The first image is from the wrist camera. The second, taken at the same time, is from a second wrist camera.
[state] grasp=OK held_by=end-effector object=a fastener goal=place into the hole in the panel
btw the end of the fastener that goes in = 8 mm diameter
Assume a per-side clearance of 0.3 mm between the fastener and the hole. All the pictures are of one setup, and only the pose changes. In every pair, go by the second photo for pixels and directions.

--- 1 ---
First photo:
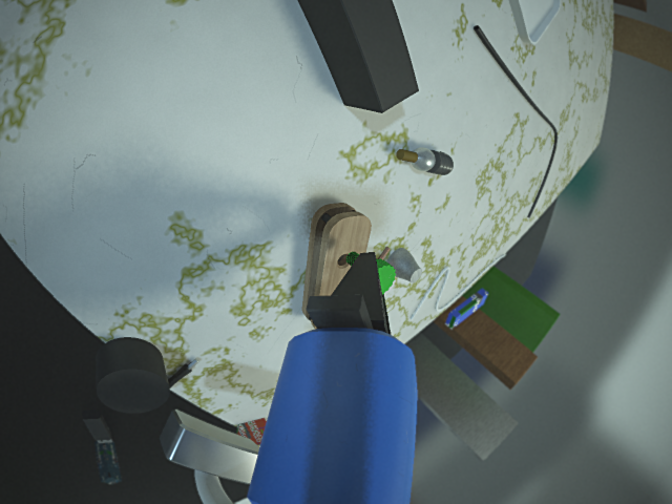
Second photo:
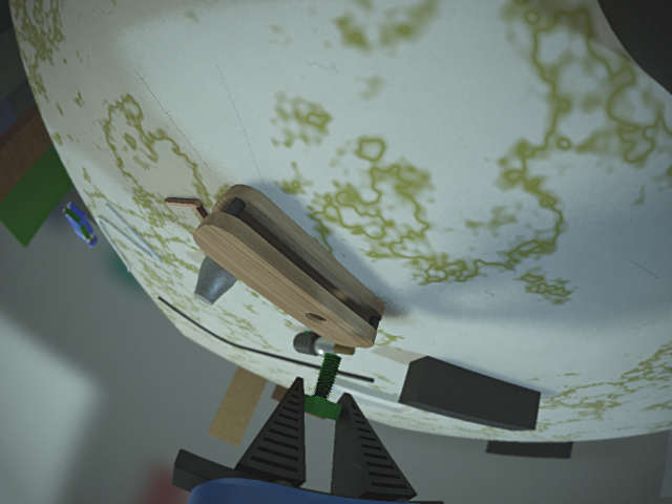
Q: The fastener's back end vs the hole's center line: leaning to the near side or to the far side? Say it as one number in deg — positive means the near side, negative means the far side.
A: -1

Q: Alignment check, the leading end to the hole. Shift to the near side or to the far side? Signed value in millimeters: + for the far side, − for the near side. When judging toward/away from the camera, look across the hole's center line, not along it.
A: -3

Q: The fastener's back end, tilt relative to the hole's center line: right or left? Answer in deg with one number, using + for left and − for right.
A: -4
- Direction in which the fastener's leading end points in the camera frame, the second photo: [0.28, -0.82, 0.51]

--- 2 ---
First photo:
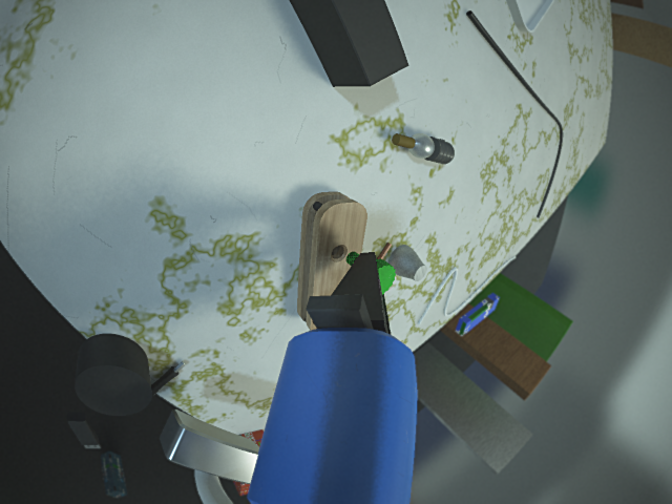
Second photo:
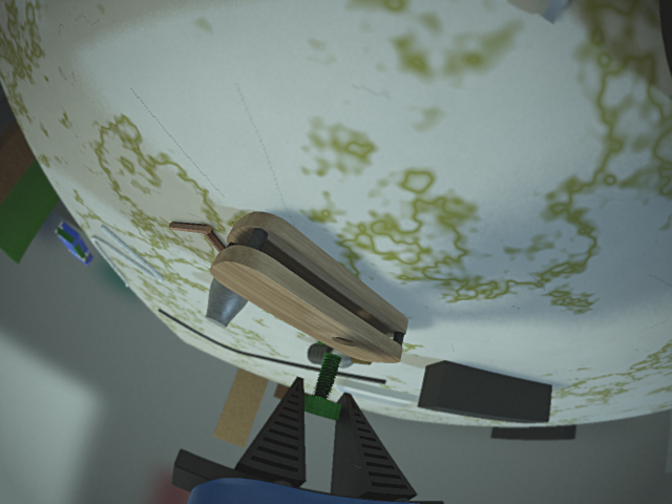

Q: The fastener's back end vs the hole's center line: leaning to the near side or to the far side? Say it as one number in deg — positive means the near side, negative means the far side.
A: 0

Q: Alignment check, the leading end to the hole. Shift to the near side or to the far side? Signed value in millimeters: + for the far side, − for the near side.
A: -3

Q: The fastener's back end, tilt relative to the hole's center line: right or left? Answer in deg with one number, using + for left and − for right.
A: 0
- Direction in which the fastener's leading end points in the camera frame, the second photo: [0.28, -0.82, 0.51]

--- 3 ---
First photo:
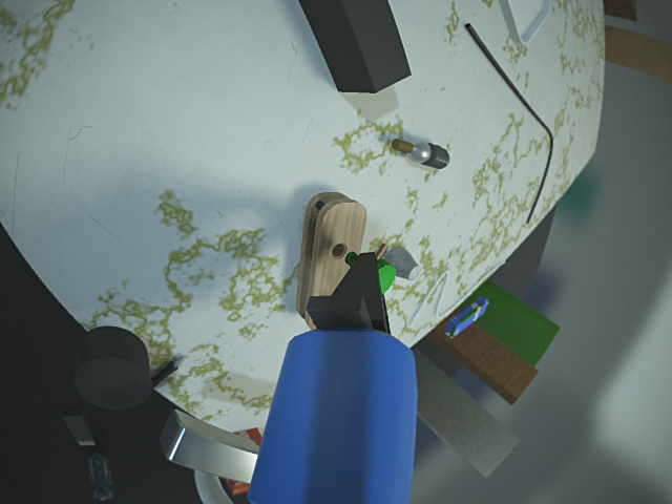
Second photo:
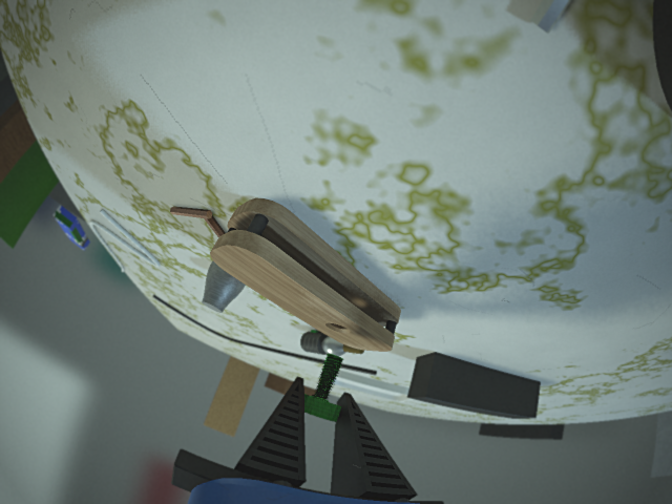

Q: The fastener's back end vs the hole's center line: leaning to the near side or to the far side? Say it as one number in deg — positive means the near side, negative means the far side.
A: -2

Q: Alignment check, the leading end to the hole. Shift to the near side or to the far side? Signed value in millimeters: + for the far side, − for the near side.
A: -1

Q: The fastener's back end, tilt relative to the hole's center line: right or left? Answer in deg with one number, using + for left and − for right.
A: 2
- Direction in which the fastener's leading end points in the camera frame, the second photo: [0.33, -0.82, 0.46]

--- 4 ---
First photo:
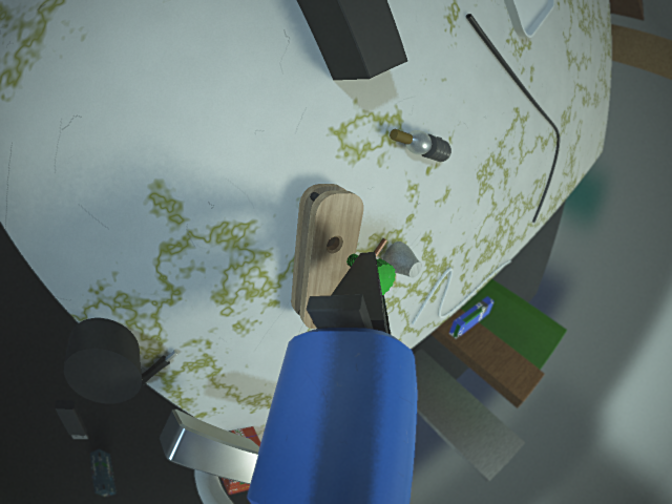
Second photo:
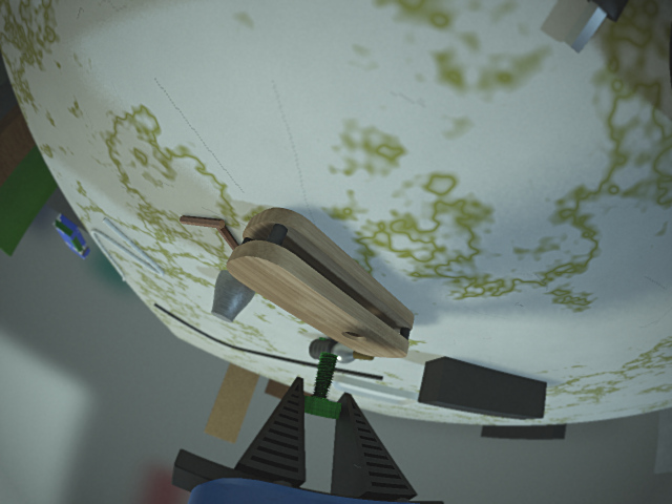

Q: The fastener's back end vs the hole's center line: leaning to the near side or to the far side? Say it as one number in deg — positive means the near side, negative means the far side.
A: -2

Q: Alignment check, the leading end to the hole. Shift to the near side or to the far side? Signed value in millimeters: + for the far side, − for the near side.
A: 0

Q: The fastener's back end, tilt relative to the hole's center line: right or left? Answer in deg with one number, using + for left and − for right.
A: -4
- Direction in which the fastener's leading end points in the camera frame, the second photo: [0.21, -0.85, 0.49]

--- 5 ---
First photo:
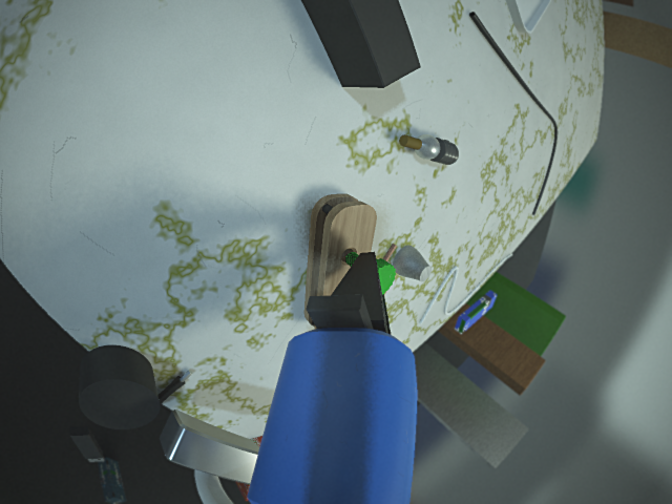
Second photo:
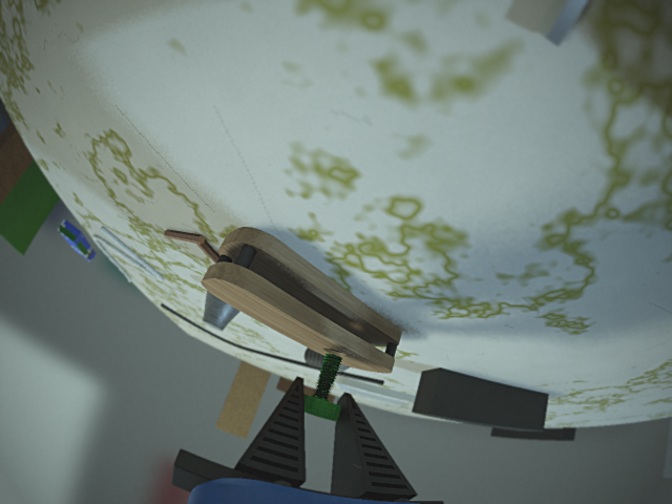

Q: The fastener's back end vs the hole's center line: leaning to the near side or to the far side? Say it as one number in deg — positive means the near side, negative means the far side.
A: 0

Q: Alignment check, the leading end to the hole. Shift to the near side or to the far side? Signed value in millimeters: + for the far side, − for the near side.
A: 0

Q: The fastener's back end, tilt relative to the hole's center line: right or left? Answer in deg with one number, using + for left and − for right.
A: 0
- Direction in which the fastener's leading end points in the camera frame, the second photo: [0.30, -0.83, 0.47]

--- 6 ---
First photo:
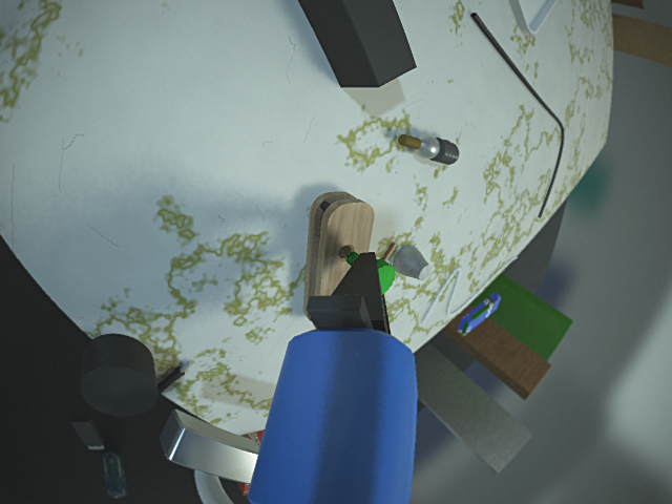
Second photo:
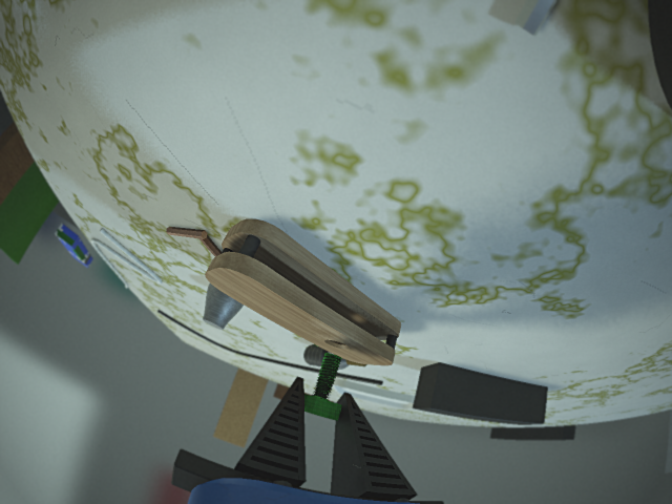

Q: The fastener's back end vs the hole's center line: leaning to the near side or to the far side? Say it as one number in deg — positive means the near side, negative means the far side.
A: 0

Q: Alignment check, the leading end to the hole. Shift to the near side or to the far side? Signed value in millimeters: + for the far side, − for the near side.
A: 0

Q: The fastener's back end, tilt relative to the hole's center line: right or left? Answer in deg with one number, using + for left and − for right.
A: 0
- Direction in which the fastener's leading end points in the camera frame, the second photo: [0.28, -0.82, 0.51]
